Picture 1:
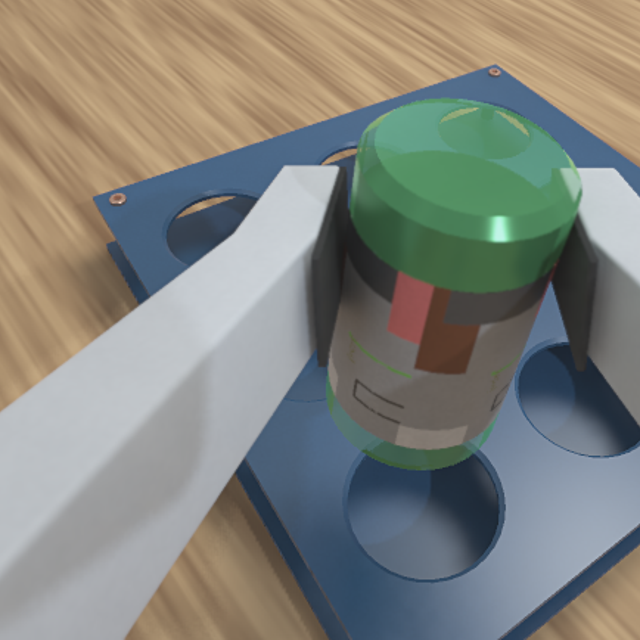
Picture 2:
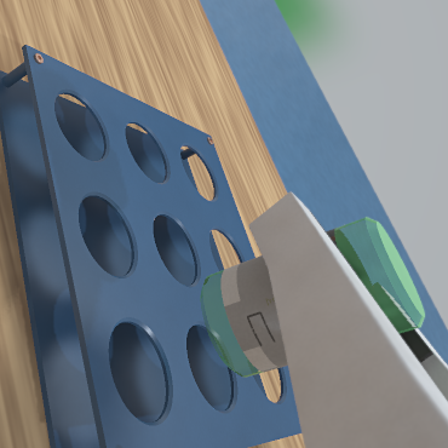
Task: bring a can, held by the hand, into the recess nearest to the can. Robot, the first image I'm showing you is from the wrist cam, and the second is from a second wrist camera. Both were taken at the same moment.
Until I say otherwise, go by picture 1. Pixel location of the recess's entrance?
(424, 498)
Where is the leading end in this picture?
(410, 398)
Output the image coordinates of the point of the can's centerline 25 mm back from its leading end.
(436, 299)
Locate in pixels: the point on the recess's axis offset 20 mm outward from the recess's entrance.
(433, 446)
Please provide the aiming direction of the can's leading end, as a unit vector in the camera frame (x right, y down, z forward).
[-0.16, 0.76, 0.63]
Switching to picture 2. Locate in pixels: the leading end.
(222, 325)
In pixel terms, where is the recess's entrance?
(142, 369)
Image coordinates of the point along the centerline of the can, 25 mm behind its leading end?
(301, 300)
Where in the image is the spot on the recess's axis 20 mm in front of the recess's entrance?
(192, 351)
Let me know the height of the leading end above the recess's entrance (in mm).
35.0
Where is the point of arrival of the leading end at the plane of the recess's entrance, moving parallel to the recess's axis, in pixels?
(131, 359)
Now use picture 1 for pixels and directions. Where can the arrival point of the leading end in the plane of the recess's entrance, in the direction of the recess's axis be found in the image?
(398, 496)
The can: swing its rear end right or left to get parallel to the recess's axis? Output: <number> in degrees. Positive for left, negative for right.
4
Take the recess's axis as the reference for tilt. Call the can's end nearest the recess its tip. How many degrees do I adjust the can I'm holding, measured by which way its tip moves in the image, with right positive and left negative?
4°
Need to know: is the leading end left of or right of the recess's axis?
Left
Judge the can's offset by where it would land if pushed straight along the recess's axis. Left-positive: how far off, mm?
5.3 mm
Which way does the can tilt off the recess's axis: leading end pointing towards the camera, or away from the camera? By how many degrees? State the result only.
3 deg towards
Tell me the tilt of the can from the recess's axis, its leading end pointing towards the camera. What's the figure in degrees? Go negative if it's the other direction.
3
